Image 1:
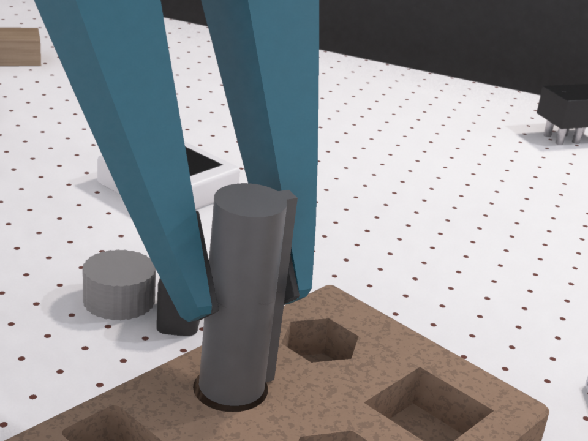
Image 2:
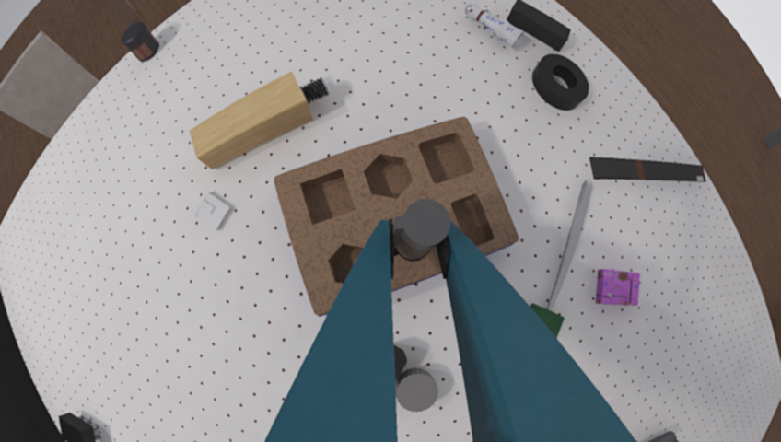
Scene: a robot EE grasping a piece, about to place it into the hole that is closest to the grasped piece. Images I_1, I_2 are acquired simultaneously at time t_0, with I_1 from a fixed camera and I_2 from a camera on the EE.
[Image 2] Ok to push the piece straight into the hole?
No. Turn the piece 18.3 deg anticlockwise, as seen from its top. Then slide it straight in.
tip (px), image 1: (231, 384)
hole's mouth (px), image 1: (230, 387)
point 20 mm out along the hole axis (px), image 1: (235, 331)
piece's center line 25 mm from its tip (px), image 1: (239, 313)
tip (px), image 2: (412, 243)
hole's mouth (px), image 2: (413, 242)
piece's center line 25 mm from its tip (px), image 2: (417, 236)
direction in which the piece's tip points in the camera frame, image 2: [-0.03, 0.20, 0.98]
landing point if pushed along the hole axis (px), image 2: (412, 243)
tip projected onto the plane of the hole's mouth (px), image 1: (231, 386)
